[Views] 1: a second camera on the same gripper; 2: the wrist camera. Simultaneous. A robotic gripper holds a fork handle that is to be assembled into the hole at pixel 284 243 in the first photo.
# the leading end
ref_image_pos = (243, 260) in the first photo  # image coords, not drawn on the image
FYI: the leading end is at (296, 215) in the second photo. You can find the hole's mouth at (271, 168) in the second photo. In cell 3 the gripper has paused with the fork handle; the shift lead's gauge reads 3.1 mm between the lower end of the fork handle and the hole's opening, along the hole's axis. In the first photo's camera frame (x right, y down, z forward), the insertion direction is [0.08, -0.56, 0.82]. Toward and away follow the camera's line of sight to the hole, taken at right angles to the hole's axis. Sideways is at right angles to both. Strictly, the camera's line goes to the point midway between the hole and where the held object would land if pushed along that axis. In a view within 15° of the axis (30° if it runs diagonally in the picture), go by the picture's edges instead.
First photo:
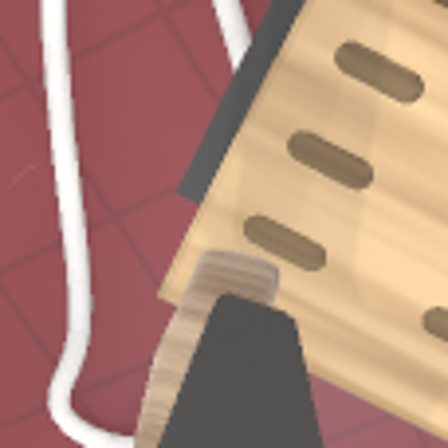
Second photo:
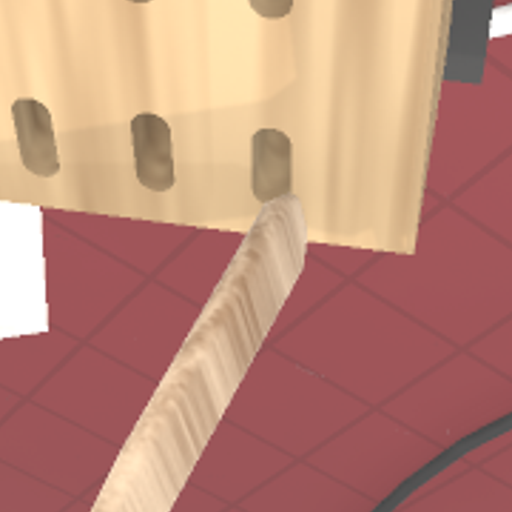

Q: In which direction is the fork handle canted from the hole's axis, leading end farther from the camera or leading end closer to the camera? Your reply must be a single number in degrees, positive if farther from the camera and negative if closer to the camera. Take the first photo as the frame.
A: 14

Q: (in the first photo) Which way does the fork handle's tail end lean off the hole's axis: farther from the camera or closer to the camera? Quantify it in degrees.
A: 14 deg closer

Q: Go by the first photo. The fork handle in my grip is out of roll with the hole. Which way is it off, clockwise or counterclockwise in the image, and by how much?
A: Counterclockwise, by 13°.

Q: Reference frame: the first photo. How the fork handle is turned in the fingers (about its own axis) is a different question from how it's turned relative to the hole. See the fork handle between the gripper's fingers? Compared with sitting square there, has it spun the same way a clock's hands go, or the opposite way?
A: It has spun the opposite way to a clock's hands, by 13°.

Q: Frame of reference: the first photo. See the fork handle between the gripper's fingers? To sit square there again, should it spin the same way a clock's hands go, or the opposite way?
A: It should spin the same way as a clock's hands, by 13°.

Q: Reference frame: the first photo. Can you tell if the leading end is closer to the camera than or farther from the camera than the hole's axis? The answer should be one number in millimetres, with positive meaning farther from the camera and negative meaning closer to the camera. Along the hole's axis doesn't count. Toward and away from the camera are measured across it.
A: 3.3

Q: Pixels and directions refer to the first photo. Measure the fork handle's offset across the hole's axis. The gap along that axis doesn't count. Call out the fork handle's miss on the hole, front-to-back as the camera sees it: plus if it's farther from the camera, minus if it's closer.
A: +3.3 mm

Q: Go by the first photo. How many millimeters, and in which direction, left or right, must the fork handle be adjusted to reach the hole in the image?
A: 4.3 mm, right

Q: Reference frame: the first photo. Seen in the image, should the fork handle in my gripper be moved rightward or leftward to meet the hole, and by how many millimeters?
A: Rightward, 4.3 mm
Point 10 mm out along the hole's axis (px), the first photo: (270, 278)
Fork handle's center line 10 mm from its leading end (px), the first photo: (235, 282)
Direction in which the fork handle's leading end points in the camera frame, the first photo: [-0.04, -0.38, 0.92]
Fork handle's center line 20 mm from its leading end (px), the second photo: (230, 332)
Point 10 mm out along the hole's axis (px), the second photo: (257, 229)
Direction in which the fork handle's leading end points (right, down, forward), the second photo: [0.39, -0.80, 0.45]
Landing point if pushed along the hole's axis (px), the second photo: (300, 196)
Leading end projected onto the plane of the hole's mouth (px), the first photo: (248, 249)
